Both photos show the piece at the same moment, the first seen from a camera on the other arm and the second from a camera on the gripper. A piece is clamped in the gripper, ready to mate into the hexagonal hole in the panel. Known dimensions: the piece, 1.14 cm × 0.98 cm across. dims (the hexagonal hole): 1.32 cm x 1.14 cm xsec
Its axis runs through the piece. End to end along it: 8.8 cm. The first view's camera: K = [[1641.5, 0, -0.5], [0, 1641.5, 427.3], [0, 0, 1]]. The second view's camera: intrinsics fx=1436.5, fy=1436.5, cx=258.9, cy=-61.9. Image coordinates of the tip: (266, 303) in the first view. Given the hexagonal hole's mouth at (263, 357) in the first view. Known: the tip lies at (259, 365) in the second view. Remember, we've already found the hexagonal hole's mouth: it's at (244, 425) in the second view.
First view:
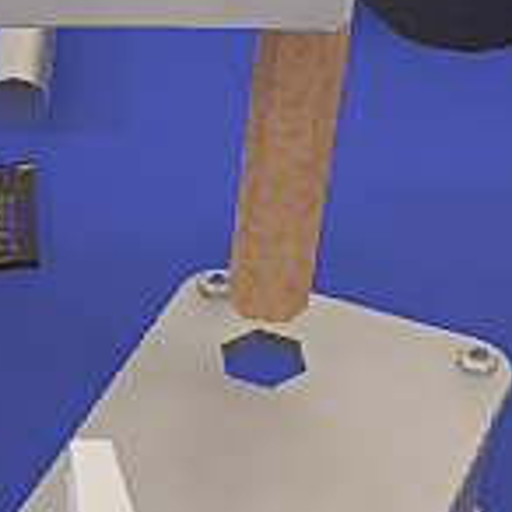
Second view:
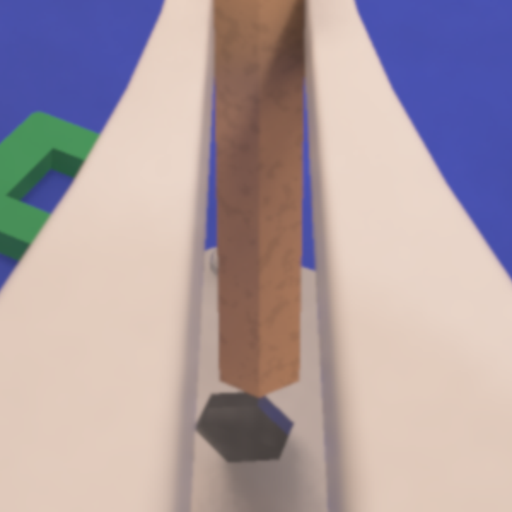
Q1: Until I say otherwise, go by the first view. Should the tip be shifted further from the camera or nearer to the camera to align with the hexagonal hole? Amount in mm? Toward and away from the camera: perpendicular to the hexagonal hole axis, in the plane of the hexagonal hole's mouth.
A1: 0 mm
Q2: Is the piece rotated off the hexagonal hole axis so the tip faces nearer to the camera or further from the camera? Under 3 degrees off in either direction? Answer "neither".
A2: Nearer
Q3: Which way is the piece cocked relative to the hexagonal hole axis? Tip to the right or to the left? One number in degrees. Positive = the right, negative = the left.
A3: -3.1
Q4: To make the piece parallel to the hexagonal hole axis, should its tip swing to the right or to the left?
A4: Right
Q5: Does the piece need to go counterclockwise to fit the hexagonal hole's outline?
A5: No
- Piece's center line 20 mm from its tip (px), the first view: (284, 174)
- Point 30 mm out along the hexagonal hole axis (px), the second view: (281, 241)
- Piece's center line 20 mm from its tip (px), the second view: (259, 231)
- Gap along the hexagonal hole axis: 11 mm
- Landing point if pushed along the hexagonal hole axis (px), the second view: (246, 426)
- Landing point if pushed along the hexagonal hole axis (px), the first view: (262, 359)
